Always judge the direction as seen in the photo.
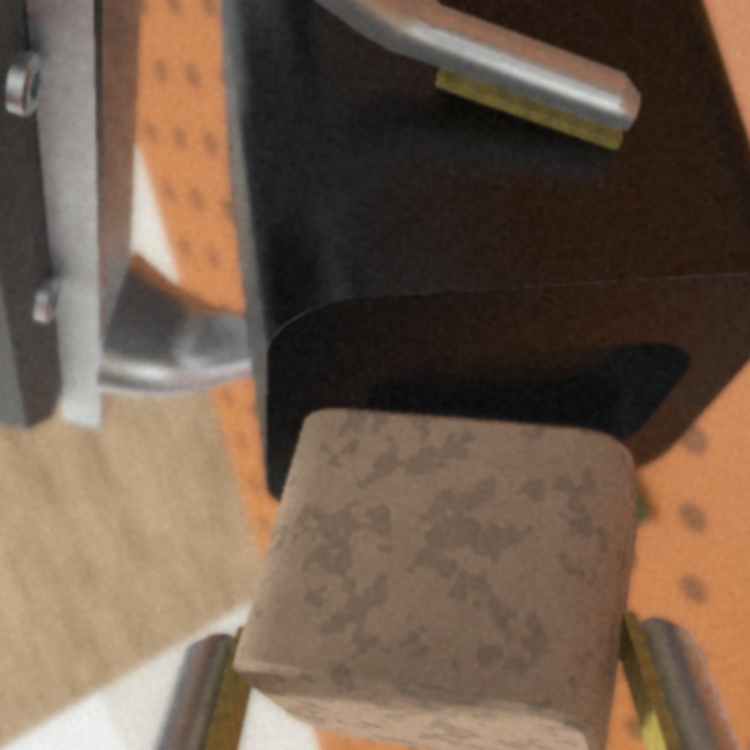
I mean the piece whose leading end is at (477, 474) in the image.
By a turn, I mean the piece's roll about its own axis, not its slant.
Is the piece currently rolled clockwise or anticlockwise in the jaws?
anticlockwise

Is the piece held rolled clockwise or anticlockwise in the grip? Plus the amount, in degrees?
11.3° anticlockwise
